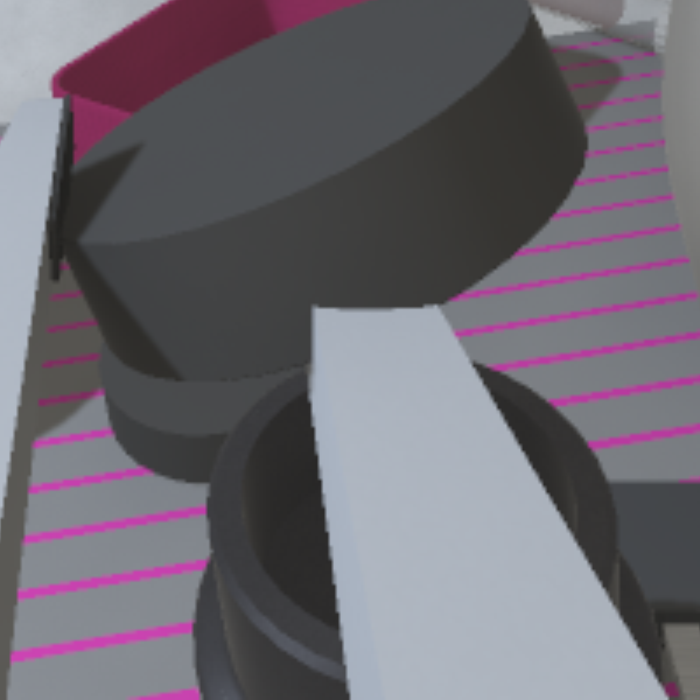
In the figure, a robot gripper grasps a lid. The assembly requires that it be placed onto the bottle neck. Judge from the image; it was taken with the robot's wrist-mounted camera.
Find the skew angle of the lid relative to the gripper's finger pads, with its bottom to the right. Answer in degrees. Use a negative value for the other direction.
25
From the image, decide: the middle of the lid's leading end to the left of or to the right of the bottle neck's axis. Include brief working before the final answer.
Bottom at (336, 214), bottle neck at (403, 488)
Gap along the axis ≈ 46.5 mm
Pushed straight on, it lands at (373, 532)
Its miss has a component of 34.5 px to the left
Scale that way ≈ 8.0 px/mm
Offset = 34.5 / 8.0 = 4.3 mm
=> Left
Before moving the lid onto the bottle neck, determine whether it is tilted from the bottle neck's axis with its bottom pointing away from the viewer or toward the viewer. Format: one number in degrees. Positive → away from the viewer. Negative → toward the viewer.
-12
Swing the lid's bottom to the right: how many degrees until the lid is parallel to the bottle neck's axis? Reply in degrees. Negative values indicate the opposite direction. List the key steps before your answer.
Bottom at (336, 214)
10 mm back along its center line: (298, 134)
If it were straight, that would be at (327, 136)
The difference has a component of 28.8 px to the left
At about 9.13 px/mm, that's 28.8 / 9.13 = 3.2 mm
Its tail end leans asin(3.2 / 10) = 19° that way, so its bottom points to the right
=> -19
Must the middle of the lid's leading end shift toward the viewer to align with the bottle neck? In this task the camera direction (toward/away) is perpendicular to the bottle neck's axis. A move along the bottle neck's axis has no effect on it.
No
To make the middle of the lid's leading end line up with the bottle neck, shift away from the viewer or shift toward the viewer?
Away
